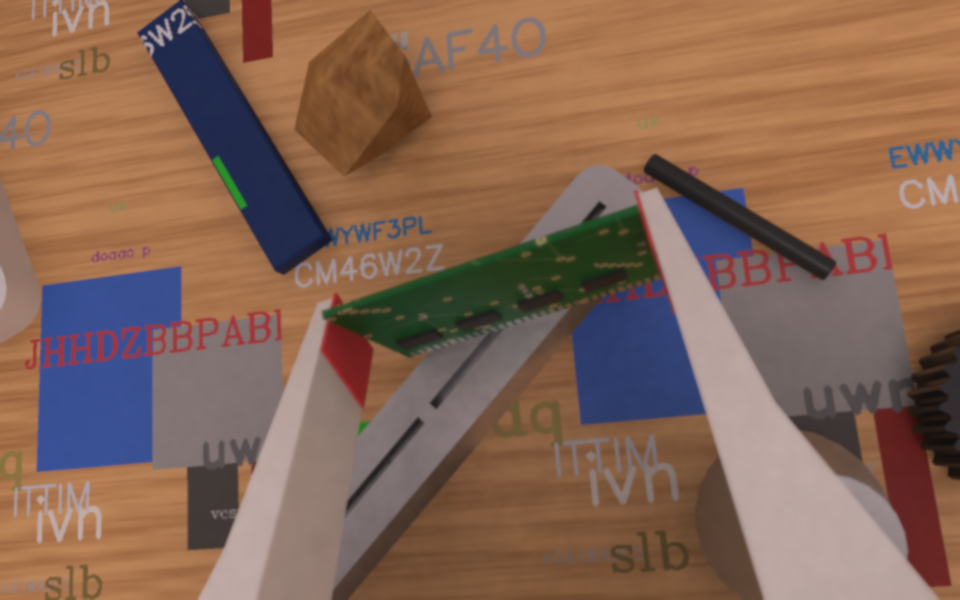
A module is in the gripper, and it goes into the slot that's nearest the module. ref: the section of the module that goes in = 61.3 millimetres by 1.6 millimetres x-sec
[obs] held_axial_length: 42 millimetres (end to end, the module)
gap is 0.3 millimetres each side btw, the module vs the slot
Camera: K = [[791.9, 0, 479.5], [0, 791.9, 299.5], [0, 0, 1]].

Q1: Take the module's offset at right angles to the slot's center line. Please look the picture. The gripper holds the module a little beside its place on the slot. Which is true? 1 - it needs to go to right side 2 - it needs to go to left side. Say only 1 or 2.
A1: 2
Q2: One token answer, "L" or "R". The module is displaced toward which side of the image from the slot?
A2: R
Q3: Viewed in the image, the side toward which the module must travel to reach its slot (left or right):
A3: Left
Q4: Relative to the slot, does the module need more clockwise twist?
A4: No.
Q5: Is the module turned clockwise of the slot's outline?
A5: Yes.
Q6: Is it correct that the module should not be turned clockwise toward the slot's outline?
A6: Yes
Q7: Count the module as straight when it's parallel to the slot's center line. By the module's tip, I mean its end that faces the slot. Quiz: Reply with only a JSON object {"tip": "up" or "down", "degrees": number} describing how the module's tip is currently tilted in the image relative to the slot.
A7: {"tip": "down", "degrees": 4}
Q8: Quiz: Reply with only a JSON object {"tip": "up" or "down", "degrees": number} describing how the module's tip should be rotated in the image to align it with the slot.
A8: {"tip": "up", "degrees": 4}
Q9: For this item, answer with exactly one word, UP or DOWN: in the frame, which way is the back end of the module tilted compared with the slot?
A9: UP
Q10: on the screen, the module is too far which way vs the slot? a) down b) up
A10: a
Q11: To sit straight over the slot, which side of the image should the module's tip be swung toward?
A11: Left
